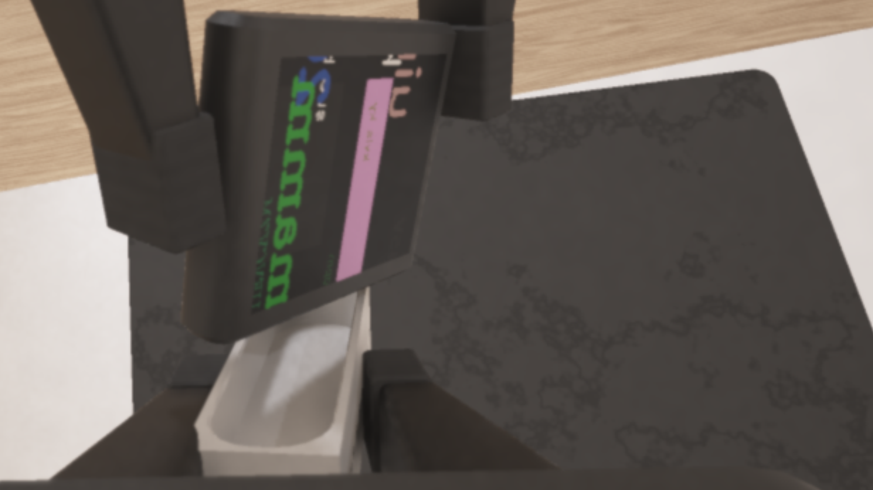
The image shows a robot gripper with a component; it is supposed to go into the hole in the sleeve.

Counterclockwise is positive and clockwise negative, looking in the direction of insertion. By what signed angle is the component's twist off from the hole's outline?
-29°

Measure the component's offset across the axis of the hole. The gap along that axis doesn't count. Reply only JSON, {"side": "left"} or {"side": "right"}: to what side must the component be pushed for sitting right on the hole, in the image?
{"side": "left"}

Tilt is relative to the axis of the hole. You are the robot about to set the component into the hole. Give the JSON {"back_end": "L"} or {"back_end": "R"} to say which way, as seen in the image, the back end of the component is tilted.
{"back_end": "R"}

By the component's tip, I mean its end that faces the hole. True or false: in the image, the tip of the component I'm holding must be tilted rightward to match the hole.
True

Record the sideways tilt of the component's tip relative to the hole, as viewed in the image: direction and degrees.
Left, 10°

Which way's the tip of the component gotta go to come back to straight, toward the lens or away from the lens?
Toward

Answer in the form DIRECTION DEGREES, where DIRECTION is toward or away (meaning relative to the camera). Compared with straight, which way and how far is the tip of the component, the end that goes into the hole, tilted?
away 2

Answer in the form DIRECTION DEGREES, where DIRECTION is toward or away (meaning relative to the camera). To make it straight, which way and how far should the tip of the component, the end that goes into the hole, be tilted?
toward 2

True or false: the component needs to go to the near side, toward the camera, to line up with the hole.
True

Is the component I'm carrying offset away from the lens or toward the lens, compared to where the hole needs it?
It's offset away from the lens.

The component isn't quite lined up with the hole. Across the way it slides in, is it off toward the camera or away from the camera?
away

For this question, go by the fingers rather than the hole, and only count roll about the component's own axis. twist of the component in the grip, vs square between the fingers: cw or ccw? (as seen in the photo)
ccw

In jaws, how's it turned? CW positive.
-7°

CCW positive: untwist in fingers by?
-7°
